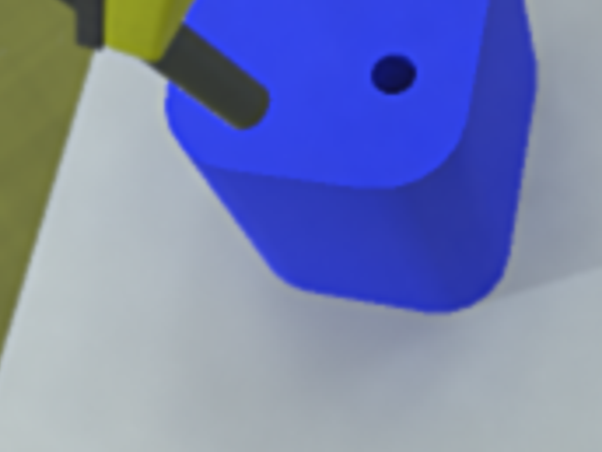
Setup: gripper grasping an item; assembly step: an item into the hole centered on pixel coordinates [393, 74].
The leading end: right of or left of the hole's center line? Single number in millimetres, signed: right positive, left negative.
-13.3
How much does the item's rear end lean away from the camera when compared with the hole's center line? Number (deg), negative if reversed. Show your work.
Leading end at (250, 108)
10 mm back along its center line: (183, 57)
If it were straight, that would be at (218, 54)
The difference has a component of 15.0 px farther from the camera
At about 10.74 px/mm, that's 15.0 / 10.74 = 1.4 mm
Its rear end leans asin(1.4 / 10) = 8° that way, so its leading end points closer to the camera
Final answer: 8
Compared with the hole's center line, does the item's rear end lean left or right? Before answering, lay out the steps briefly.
Leading end at (250, 108)
10 mm back along its center line: (183, 57)
If it were straight, that would be at (218, 54)
The difference has a component of 33.3 px left
At about 12.6 px/mm, that's 33.3 / 12.6 = 2.6 mm
Its rear end leans asin(2.6 / 10) = 15° that way, so its leading end points right
Final answer: Left
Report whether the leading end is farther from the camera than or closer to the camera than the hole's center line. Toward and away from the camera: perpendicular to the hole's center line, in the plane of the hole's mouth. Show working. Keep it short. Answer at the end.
Leading end at (250, 108), hole at (393, 74)
Gap along the axis ≈ 27.0 mm
Pushed straight in, it lands at (318, 222)
Its miss has a component of 104.2 px closer to the camera
Scale that way ≈ 8.97 px/mm
Offset = 104.2 / 8.97 = 11.6 mm
Final answer: Closer
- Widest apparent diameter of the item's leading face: 42 px
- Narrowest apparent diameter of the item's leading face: 32 px
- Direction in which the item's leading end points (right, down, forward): [0.61, 0.45, 0.65]
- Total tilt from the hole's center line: 17°
